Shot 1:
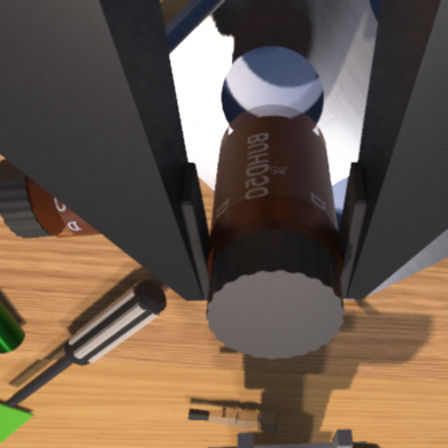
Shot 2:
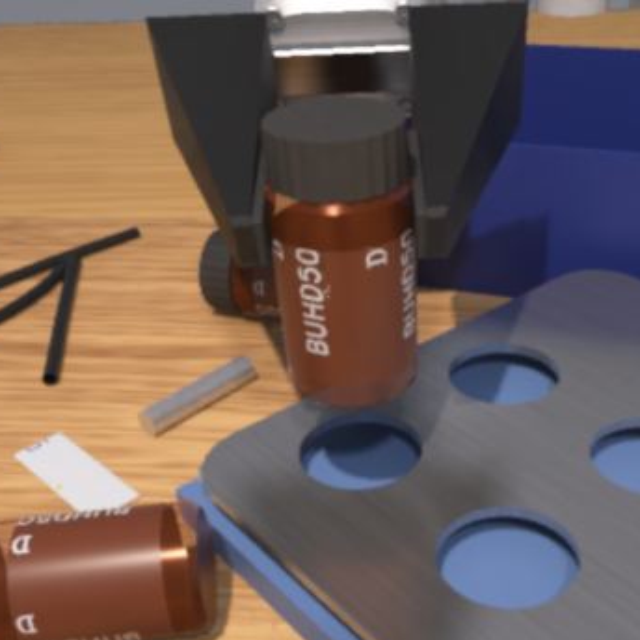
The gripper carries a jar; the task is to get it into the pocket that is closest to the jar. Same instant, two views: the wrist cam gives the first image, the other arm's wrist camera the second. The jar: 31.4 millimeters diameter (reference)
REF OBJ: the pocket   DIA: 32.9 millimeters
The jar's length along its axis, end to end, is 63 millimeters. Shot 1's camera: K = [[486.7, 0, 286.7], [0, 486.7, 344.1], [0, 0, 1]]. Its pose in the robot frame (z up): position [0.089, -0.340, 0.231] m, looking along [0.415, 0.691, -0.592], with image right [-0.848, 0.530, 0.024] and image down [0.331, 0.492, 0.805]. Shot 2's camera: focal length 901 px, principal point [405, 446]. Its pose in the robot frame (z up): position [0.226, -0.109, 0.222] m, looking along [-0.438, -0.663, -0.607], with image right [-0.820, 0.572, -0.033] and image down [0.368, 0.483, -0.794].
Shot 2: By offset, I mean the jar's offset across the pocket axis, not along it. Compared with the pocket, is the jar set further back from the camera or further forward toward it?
Further forward

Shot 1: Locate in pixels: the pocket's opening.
[272, 102]

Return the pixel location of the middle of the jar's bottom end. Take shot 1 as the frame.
[273, 154]

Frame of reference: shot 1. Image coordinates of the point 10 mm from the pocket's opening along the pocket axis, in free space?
[272, 119]

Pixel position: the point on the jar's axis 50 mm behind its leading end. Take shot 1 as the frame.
[275, 277]

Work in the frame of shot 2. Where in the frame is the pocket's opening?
[360, 449]

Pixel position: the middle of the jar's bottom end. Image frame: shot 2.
[354, 376]

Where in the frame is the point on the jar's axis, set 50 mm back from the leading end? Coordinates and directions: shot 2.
[338, 178]

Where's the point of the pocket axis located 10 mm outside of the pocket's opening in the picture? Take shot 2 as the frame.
[358, 418]

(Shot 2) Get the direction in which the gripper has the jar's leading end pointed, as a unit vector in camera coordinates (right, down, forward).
[0.03, 0.79, 0.61]

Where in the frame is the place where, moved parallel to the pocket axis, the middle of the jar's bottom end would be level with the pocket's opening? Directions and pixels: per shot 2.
[360, 455]

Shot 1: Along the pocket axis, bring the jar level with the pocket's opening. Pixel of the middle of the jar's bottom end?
[272, 110]
